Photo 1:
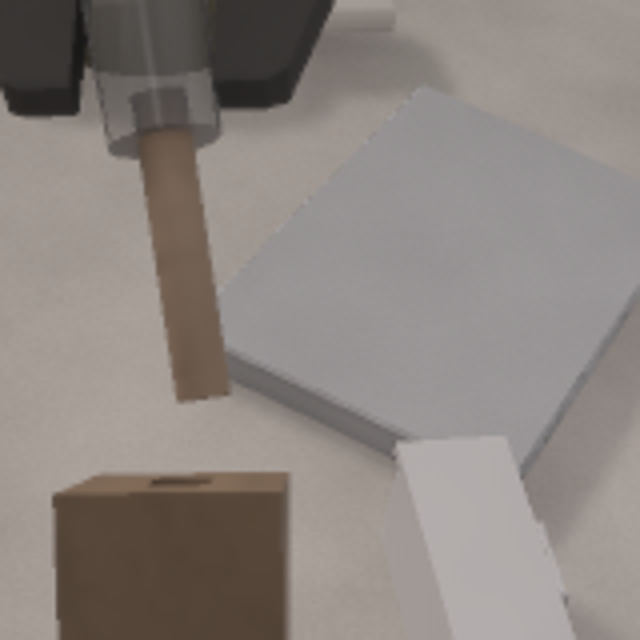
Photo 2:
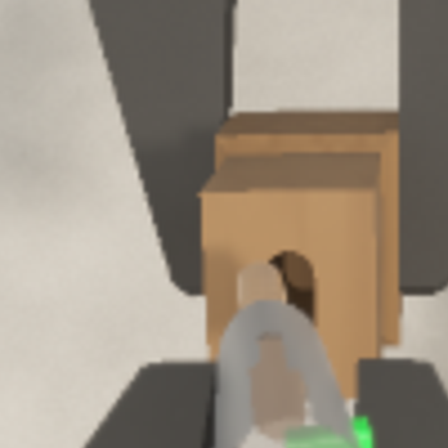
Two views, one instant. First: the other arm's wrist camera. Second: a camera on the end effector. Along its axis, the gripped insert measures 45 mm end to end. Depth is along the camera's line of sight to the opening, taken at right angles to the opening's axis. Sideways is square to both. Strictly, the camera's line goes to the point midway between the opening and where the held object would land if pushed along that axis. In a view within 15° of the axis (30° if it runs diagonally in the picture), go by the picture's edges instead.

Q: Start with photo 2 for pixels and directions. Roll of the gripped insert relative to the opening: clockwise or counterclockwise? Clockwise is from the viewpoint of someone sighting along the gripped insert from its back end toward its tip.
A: Counterclockwise
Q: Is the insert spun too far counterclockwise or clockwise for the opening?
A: Counterclockwise
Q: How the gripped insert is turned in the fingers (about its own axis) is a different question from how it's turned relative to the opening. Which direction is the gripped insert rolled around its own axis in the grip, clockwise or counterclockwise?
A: Counterclockwise
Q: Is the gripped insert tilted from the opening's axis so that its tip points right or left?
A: Left
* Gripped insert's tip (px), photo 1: (203, 398)
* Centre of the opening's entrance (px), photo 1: (180, 481)
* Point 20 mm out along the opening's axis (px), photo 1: (178, 190)
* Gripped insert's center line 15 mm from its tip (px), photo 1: (171, 182)
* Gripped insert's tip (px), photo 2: (262, 305)
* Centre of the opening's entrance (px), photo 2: (290, 297)
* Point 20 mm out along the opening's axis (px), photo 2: (266, 368)
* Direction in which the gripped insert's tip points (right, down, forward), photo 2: [-0.13, -0.34, 0.93]
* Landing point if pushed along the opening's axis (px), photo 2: (269, 287)
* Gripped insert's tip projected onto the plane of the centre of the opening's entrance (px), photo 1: (204, 482)
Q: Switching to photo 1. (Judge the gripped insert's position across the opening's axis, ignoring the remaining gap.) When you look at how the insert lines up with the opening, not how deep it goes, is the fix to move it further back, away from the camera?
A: Yes
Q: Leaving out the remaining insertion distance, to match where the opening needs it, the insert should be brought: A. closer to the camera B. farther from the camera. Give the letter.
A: B
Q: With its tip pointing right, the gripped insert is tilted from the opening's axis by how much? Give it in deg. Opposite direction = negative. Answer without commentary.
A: 8
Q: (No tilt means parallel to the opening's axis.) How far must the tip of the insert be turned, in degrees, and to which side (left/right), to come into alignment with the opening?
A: 8 degrees, left
